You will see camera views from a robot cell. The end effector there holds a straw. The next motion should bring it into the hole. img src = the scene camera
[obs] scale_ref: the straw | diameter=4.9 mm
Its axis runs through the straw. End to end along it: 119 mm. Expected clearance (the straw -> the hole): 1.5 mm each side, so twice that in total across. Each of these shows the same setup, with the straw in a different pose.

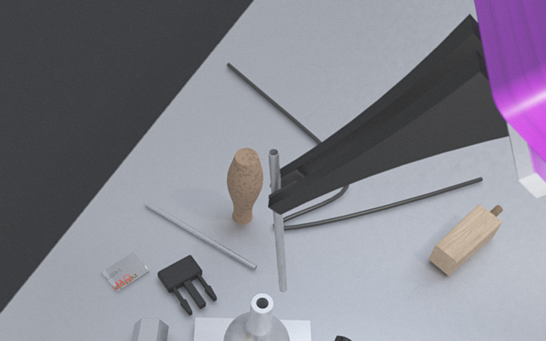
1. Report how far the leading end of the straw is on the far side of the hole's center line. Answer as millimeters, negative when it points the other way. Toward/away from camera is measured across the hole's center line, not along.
0
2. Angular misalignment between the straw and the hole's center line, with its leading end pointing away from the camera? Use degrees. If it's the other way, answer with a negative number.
0
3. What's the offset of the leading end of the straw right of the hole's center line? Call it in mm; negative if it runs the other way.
11
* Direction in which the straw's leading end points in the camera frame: [0.05, 0.65, 0.76]
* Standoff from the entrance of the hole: 22 mm

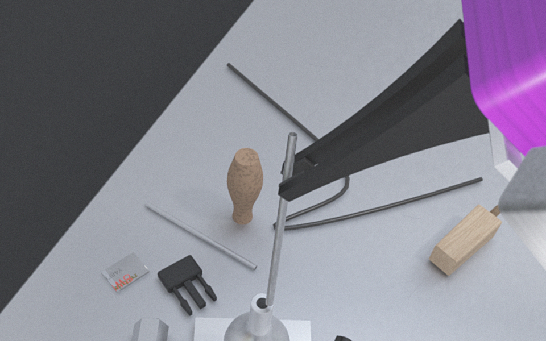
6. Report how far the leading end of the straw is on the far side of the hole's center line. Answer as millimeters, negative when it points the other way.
-2
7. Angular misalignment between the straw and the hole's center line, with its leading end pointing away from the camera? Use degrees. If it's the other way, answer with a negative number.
-17
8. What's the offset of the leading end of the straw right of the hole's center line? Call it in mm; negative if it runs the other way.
4
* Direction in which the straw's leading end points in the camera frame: [-0.10, 0.83, 0.54]
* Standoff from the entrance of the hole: 5 mm
